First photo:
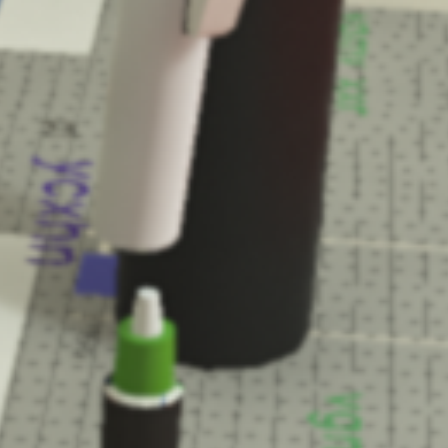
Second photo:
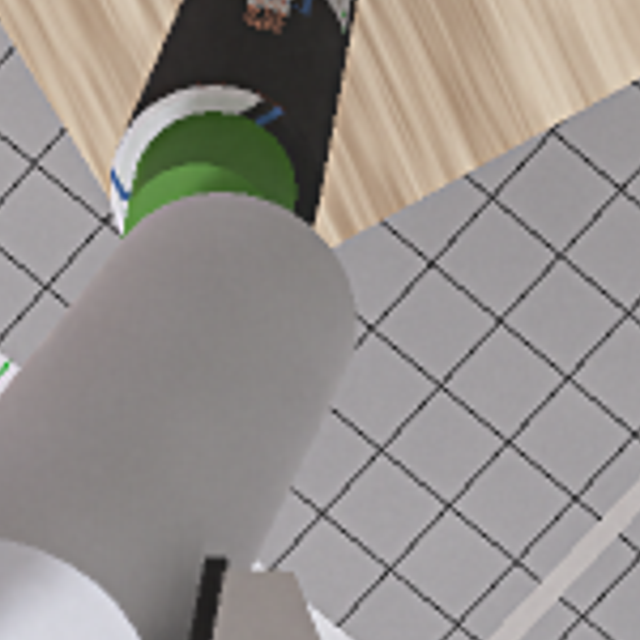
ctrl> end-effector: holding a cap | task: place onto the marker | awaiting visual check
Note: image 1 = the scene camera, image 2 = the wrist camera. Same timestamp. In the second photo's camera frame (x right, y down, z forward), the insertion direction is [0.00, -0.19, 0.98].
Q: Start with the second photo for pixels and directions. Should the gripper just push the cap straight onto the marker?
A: Not yet. Swing the cap's rear end 7° to the right and 2° nearer to the camera, pivoting on its leading end. Shift the cap 3.3 mm to the left and 2.3 mm further from the camera. Then slide it straight on.
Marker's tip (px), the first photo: [148, 293]
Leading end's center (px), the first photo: [133, 227]
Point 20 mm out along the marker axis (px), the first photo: [153, 198]
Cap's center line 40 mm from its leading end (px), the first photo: [161, 39]
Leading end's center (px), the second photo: [228, 317]
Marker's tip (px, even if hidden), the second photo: [188, 274]
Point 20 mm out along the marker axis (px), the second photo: [157, 376]
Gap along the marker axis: 12.8 mm
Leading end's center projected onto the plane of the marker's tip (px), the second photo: [244, 255]
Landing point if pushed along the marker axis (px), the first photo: [130, 286]
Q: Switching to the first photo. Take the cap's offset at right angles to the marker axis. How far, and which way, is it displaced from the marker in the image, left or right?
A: 3.4 mm left
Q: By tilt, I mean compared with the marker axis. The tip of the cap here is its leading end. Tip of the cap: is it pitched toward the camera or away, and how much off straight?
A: Away, 6°
